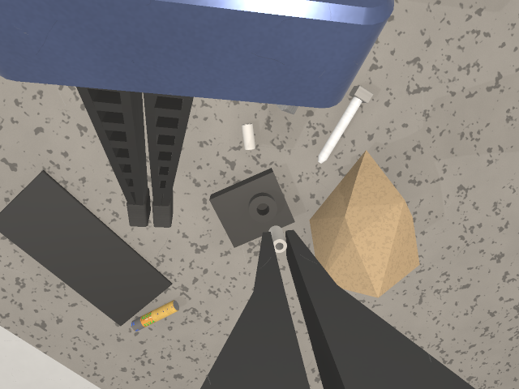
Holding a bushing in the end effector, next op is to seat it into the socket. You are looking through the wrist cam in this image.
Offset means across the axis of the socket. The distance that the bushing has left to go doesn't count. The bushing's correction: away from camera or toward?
Away from the camera.
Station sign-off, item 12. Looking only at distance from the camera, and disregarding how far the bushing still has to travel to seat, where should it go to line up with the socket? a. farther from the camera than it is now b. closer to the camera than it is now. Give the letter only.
a
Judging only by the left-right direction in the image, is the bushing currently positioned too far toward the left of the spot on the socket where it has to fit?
No
